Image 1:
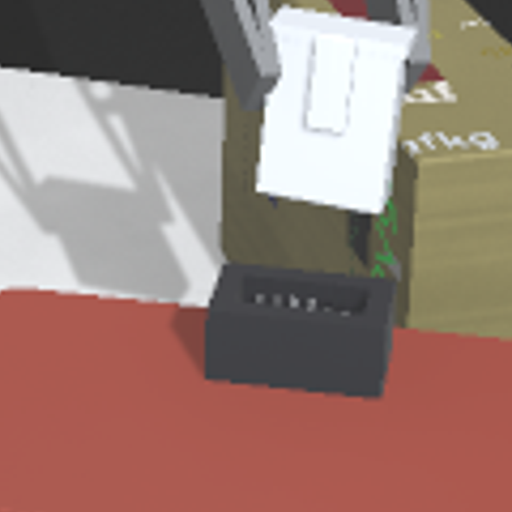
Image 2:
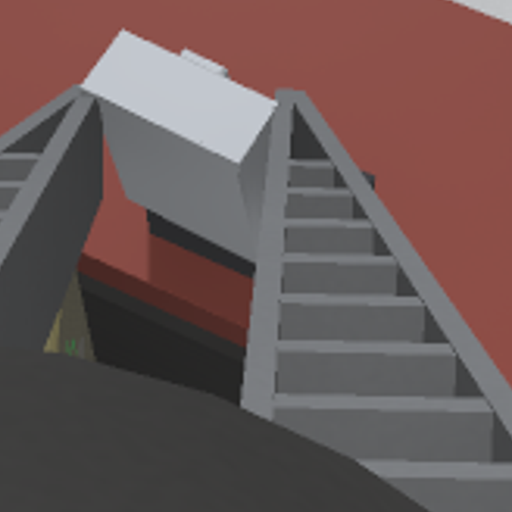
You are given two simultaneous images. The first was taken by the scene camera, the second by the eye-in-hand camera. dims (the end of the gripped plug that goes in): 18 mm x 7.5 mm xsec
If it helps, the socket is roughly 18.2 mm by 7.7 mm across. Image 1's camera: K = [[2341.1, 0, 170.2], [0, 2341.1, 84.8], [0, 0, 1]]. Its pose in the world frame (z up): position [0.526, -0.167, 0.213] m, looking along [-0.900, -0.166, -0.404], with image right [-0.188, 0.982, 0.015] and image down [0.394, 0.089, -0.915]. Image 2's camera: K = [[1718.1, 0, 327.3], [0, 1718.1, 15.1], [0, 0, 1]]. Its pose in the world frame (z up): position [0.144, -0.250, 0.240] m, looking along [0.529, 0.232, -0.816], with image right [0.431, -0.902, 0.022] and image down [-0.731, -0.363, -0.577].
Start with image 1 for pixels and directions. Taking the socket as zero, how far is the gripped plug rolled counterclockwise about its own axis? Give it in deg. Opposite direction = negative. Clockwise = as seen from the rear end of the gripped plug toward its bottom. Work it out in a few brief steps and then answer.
Across its bottom, its midline runs from [261, 183] to [384, 206]
Matched to the socket, that would run from [261, 185] to [385, 204]
So it's rolled about 4° clockwise
Answer: -4

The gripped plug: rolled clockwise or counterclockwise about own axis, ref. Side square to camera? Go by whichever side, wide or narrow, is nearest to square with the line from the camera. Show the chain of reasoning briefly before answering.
Across its bottom, its midline runs from [261, 183] to [384, 206]
Square to the camera, that would run from [260, 187] to [385, 202]
So it's rolled about 9° clockwise
Answer: clockwise

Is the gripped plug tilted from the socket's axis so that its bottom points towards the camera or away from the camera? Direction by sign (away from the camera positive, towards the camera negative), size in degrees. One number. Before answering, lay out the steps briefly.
If it were straight, the gripped plug would be seen about 64° from end-on
It's seen about 67° from end-on
Its rear end leans 67 - 64 = 3° away from the camera, so its bottom points towards the camera
Answer: -3

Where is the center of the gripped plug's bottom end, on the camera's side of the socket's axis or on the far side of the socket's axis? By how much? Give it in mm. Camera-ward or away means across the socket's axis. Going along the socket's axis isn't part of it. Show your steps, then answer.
Image 1: bottom at [323, 194], socket at [302, 294]
Image 2: bottom at [209, 206], socket at [259, 182]
Let g be the gap along the axis, d the offset away from image 1's camera, and s the offset to the right in image 1
s ≈ 2.3 mm
In image 1 it looks 14.3 mm out along the axis: 0.88 g + 0.48 d = 14.3
In image 2 it looks -2.6 mm out along the axis: 0.5 g - 0.81 d + 0.32 s = -2.6
Solving: g = 10.5 mm, d = 10.6 mm
Answer: far side, 10.6 mm

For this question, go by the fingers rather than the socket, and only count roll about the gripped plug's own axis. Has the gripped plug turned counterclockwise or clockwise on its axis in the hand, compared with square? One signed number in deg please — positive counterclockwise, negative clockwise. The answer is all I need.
-29

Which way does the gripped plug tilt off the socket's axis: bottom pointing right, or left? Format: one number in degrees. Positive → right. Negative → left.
-4

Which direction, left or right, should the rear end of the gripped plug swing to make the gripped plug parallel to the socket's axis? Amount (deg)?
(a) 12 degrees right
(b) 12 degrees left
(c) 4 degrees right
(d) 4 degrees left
d

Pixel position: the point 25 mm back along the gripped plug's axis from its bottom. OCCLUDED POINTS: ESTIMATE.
[343, 30]

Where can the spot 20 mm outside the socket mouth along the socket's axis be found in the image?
[308, 166]

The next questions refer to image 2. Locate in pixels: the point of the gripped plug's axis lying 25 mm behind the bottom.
[179, 98]

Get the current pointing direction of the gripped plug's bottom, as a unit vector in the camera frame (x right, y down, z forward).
[0.07, 0.55, 0.84]

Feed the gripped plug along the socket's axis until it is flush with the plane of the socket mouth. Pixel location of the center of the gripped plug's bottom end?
[212, 249]

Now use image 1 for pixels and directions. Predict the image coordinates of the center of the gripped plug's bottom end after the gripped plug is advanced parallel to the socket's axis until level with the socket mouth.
[320, 260]
